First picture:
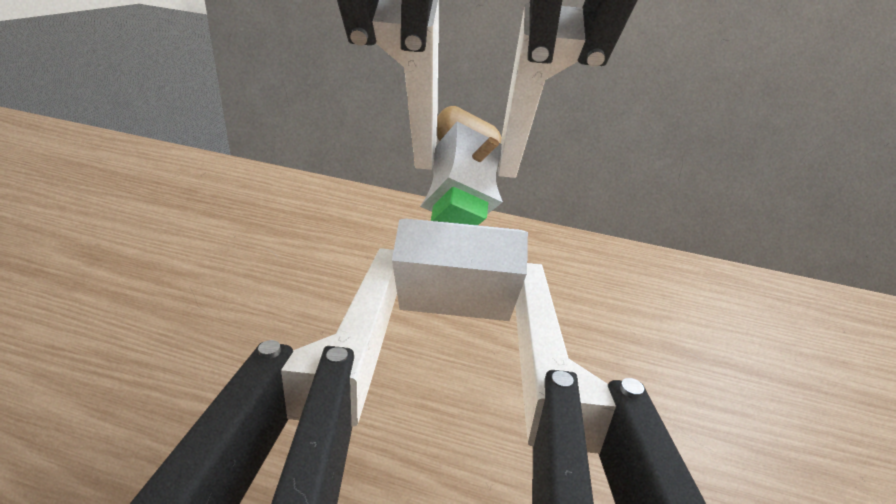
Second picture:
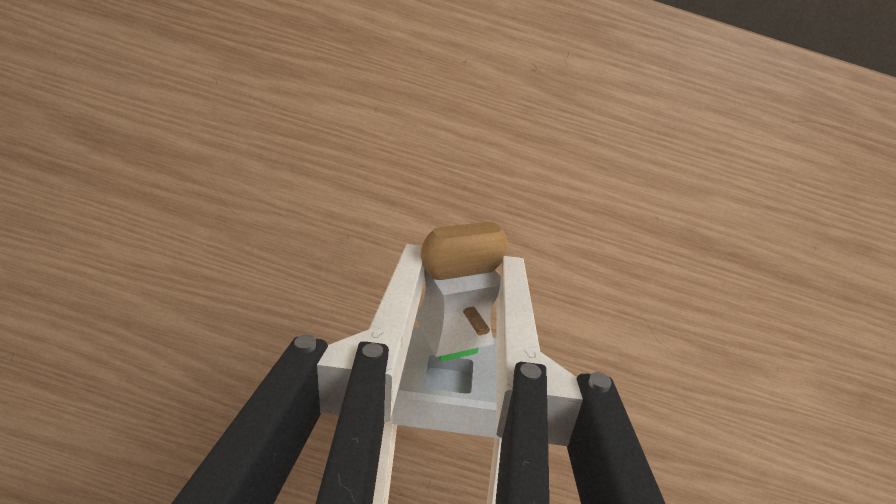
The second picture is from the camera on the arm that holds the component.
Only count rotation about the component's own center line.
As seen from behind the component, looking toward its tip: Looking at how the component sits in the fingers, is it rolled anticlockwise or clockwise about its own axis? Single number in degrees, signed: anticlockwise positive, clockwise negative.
28
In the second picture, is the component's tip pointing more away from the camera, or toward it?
Away
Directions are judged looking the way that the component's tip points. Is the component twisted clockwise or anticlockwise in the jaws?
Anticlockwise
